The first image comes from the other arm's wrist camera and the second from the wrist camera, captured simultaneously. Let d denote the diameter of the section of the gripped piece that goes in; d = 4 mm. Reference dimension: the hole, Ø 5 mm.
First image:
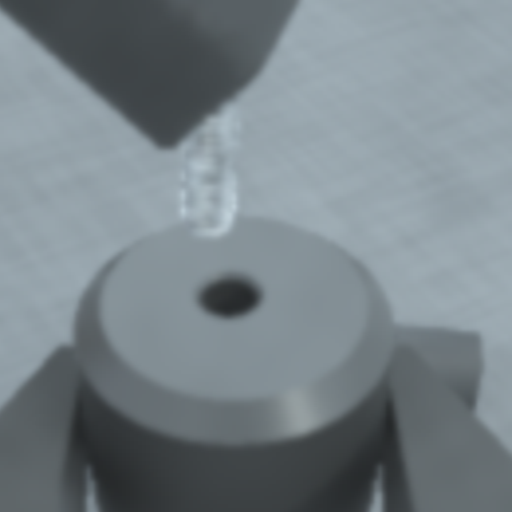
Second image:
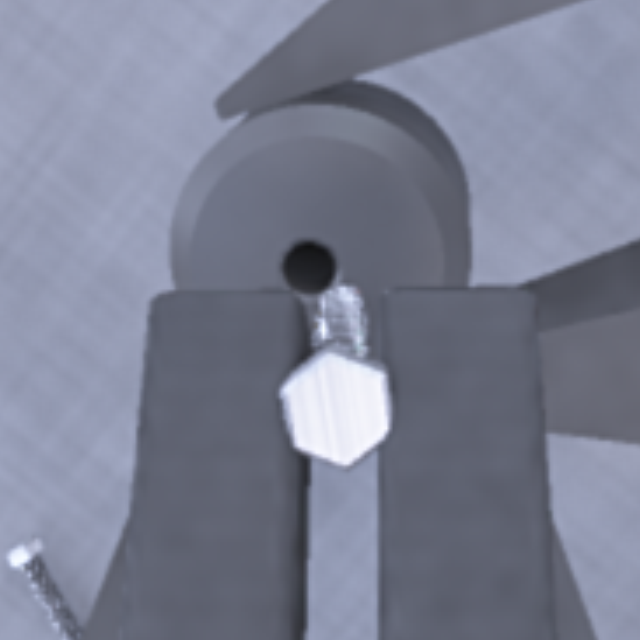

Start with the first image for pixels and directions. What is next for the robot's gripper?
Tilt the gripped piece's rear end 3 degrees to the left and 6 degrees further from the camera, pivoting on its tip. Move the gripped piece 1.6 mm to the right and 3.6 mm further from the camera. Then push it straight in.
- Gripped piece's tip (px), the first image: (207, 220)
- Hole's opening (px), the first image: (228, 294)
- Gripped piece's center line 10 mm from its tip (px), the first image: (211, 121)
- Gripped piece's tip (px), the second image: (342, 309)
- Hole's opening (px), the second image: (308, 270)
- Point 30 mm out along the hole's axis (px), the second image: (259, 382)
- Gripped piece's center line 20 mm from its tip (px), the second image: (339, 370)
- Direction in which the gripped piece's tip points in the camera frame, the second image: [0.03, -0.07, 1.00]
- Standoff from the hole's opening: 11.2 mm
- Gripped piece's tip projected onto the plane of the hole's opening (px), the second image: (353, 273)
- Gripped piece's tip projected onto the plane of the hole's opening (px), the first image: (209, 323)

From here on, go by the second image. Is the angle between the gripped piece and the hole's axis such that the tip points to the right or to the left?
Left

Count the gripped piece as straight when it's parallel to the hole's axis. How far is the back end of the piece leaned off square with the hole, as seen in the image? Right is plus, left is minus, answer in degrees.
3°
